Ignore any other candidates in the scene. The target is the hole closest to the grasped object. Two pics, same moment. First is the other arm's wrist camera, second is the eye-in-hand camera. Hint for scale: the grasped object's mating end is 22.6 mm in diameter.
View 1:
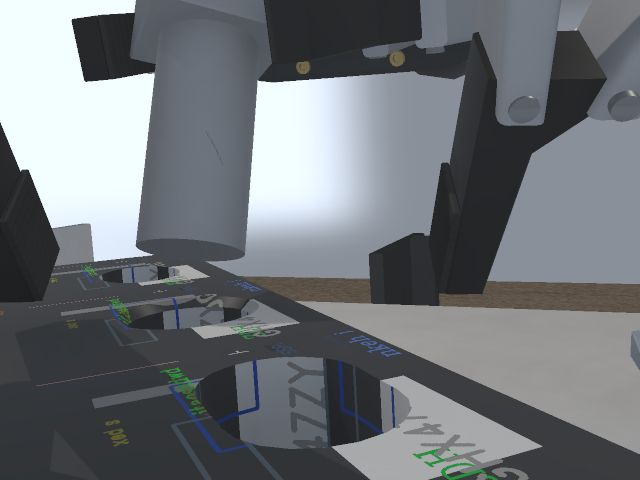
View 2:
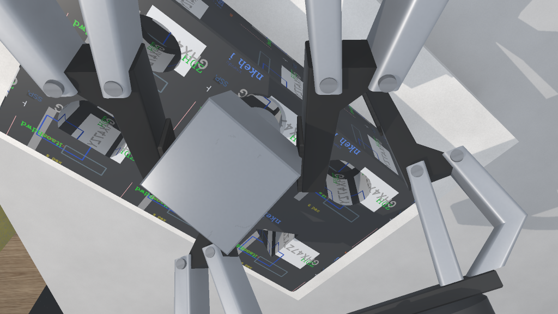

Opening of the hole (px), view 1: [188, 311]
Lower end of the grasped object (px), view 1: [191, 250]
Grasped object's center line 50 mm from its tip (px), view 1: [210, 34]
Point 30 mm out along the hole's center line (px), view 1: [177, 168]
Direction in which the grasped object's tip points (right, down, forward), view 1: [-0.05, 0.97, -0.23]
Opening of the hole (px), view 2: [255, 121]
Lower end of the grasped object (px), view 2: [255, 131]
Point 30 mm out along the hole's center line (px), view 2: [251, 155]
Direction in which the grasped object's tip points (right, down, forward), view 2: [0.07, -0.23, 0.97]
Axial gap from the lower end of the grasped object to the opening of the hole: 13 mm
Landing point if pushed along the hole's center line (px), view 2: [257, 118]
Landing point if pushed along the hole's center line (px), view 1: [195, 310]
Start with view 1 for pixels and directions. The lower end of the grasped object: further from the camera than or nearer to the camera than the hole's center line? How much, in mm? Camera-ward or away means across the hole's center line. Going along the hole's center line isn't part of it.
Further, 1 mm
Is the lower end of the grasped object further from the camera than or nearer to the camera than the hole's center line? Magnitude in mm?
Further, 1 mm
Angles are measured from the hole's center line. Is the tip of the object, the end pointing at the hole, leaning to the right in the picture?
No
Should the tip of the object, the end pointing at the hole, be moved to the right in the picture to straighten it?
Yes
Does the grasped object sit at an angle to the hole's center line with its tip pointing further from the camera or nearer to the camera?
Nearer
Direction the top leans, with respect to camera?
Away from the camera.
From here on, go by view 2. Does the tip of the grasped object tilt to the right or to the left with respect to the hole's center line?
Right
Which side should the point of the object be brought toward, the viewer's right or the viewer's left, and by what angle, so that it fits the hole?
The viewer's left, 6°
